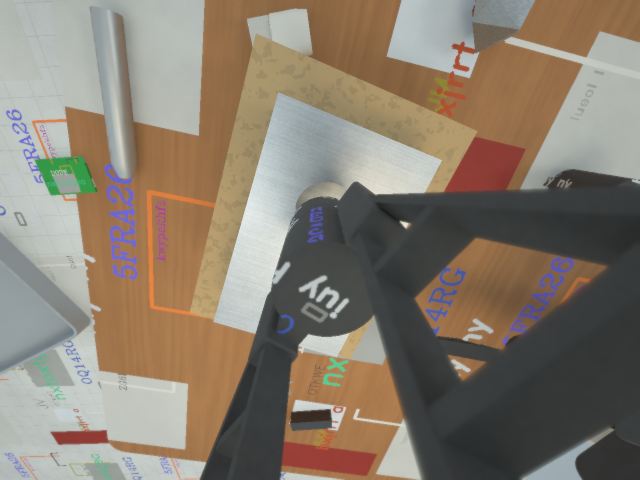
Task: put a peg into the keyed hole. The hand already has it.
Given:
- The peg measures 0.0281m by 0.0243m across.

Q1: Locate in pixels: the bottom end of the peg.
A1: (324, 230)
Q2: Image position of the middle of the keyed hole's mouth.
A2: (325, 212)
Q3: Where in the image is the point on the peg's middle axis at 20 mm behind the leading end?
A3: (325, 255)
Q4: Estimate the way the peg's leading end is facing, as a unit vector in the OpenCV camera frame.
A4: [0.01, -0.38, 0.93]
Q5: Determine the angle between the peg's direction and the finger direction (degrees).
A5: 1
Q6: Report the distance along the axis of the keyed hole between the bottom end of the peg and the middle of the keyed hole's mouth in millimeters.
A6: 15.5 mm
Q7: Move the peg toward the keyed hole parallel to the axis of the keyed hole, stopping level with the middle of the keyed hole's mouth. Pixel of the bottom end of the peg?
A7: (323, 216)
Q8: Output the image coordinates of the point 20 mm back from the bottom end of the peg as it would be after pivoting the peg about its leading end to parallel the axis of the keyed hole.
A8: (326, 255)
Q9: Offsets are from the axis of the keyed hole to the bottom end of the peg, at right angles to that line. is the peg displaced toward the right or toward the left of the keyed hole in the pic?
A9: toward the left
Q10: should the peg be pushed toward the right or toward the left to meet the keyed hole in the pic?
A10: toward the right
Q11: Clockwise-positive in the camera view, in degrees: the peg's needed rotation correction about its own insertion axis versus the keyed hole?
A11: -15°
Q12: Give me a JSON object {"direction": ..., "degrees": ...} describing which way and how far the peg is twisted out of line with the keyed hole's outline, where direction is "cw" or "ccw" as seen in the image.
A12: {"direction": "cw", "degrees": 15}
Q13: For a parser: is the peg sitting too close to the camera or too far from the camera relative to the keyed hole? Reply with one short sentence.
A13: It is too far from the camera.
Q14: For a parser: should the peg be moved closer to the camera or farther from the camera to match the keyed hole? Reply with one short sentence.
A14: It should be moved closer to the camera.
